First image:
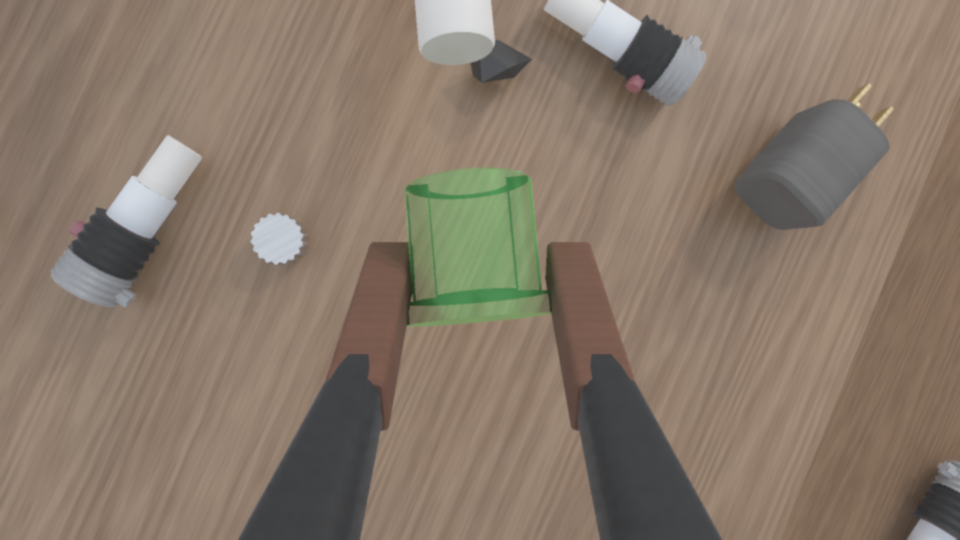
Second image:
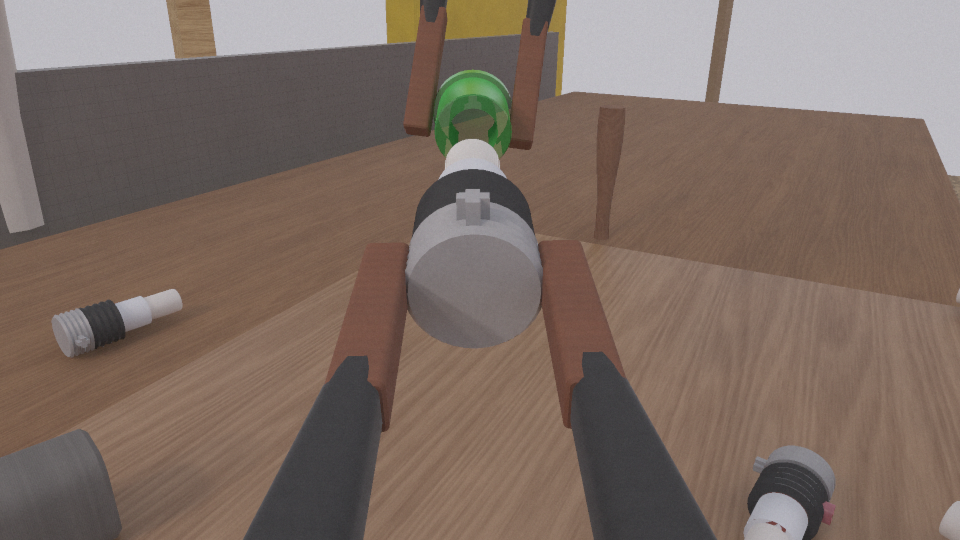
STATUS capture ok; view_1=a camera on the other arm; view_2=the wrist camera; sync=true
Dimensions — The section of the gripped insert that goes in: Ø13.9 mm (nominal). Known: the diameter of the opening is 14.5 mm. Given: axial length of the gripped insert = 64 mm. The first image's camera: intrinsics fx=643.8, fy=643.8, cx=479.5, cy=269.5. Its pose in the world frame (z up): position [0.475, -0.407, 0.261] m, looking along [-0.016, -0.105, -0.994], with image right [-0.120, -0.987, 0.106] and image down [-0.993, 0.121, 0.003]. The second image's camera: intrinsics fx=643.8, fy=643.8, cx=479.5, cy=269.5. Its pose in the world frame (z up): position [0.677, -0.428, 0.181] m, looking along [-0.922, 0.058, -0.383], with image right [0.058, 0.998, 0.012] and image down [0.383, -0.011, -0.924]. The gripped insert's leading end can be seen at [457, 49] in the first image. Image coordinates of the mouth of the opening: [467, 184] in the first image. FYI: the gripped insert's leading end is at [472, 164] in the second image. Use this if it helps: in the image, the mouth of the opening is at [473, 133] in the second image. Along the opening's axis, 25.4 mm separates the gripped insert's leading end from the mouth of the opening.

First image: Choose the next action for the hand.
It's lined up and straight, so push it straight in.
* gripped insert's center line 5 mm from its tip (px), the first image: [454, 23]
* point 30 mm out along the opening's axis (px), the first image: [454, 25]
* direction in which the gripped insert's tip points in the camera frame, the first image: [0.09, 0.99, -0.11]
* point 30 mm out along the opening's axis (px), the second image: [473, 170]
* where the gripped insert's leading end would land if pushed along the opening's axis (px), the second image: [472, 133]
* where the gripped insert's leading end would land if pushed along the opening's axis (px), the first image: [469, 184]

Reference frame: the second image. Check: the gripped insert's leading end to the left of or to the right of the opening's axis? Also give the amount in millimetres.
left, 0.2 mm
